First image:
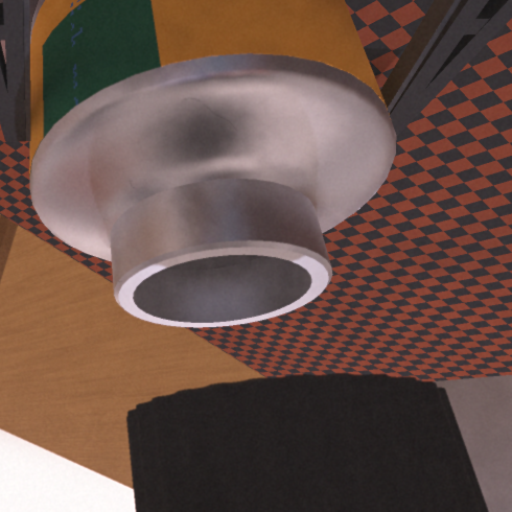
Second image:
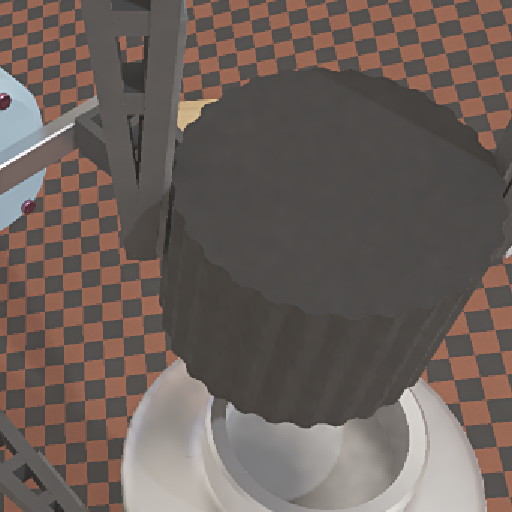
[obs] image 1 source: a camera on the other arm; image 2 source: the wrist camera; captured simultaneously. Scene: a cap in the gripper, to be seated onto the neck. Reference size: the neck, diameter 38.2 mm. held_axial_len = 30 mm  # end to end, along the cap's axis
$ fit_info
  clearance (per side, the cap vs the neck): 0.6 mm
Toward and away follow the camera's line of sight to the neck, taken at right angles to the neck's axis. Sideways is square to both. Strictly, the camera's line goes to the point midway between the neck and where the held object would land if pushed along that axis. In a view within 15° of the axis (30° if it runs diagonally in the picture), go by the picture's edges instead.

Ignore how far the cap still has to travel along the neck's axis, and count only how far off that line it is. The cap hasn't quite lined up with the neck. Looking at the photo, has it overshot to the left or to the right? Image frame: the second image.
It has overshot to the left.

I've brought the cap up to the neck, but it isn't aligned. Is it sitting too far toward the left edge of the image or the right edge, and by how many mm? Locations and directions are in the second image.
The left edge, 9.1 mm

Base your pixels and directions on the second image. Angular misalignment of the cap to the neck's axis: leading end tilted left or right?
left

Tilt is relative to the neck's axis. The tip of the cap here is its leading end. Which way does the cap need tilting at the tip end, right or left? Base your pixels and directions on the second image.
Right

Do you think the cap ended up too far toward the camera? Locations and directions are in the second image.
No
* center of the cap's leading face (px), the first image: [274, 410]
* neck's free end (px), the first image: [219, 292]
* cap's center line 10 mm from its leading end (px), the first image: [290, 484]
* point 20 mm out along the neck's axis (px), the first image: [238, 404]
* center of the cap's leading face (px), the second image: [294, 305]
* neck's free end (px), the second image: [316, 424]
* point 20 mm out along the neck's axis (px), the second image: [336, 368]
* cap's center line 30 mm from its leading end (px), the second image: [334, 181]
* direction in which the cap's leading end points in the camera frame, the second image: [0.06, 0.55, 0.84]
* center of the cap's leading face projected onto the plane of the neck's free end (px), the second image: [276, 375]
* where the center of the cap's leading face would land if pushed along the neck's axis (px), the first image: [245, 266]

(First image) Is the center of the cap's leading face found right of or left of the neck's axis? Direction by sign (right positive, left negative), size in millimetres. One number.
5.1

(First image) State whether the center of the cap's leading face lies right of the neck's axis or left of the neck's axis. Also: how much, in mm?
right, 5.1 mm
